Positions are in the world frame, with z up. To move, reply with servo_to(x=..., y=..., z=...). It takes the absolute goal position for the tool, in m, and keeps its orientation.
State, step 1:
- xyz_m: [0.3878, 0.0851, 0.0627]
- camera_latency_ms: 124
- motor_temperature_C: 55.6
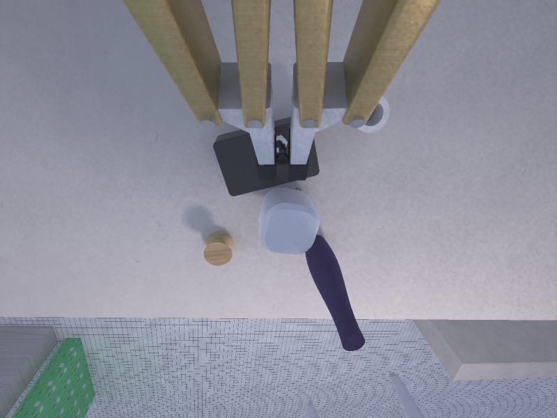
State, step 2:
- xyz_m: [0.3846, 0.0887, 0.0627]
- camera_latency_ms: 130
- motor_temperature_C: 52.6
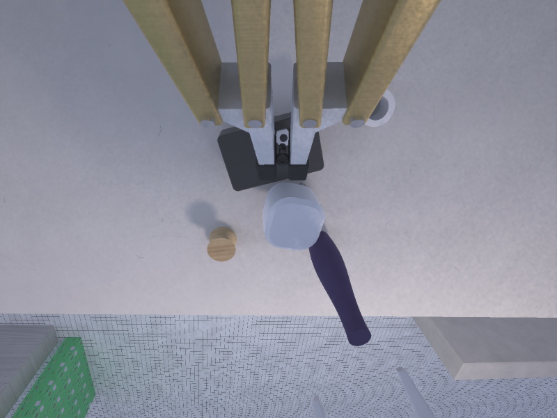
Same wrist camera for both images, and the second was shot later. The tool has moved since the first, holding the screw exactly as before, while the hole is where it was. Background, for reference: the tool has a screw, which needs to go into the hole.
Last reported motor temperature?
52.6 C

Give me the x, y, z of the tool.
[0.3846, 0.0887, 0.0627]
